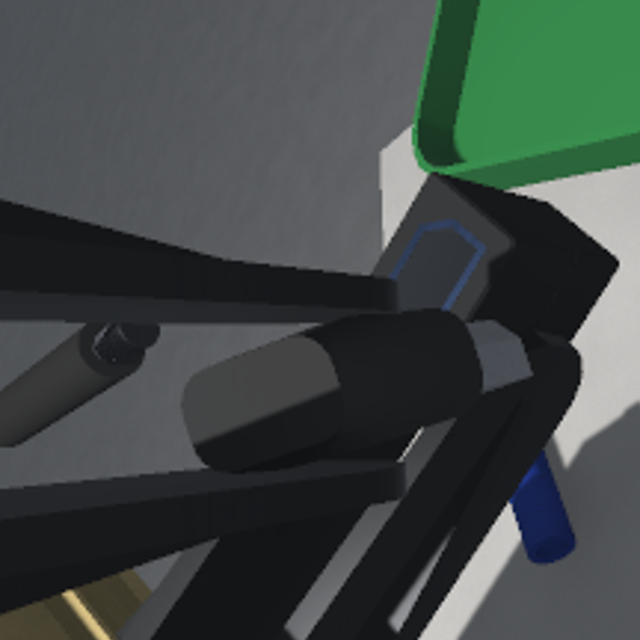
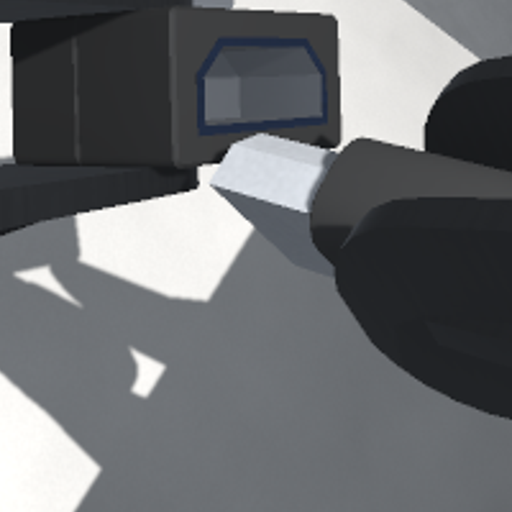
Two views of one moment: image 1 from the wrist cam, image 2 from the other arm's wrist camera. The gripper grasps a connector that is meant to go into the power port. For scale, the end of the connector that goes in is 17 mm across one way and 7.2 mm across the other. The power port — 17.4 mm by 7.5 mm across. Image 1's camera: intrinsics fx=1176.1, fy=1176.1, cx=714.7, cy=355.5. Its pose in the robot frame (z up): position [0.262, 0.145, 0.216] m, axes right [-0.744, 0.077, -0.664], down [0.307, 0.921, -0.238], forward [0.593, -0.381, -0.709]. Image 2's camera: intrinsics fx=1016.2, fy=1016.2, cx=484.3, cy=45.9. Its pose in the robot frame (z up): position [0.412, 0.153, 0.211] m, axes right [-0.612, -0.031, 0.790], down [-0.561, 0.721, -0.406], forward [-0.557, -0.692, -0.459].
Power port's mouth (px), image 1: (418, 293)
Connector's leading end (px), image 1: (457, 367)
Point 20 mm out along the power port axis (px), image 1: (287, 278)
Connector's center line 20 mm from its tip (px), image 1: (353, 387)
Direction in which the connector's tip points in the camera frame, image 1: [0.28, -0.09, 0.96]
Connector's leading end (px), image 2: (270, 194)
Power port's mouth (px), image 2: (266, 83)
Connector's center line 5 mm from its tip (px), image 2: (309, 206)
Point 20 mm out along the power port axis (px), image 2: (430, 77)
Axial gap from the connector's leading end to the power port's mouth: 2.3 mm
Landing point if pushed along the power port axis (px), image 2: (253, 194)
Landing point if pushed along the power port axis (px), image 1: (469, 367)
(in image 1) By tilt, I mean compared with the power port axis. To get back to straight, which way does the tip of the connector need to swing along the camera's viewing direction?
Toward the camera
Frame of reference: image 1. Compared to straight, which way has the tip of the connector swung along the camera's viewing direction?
Away from the camera
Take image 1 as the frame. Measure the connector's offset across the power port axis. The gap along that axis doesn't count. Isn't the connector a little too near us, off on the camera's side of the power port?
Yes
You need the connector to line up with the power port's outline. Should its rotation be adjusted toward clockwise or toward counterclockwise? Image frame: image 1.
It should be adjusted toward counterclockwise.
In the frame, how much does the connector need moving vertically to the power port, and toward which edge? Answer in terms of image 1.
7.9 mm, toward the top edge
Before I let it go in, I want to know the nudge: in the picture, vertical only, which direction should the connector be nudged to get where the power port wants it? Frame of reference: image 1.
Up
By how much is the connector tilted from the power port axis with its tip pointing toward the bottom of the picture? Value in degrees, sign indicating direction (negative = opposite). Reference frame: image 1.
-6.0
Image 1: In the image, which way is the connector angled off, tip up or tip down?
Tip up
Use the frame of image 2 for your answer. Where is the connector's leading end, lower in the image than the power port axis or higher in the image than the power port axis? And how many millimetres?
11.1 mm lower
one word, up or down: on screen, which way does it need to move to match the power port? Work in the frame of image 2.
up
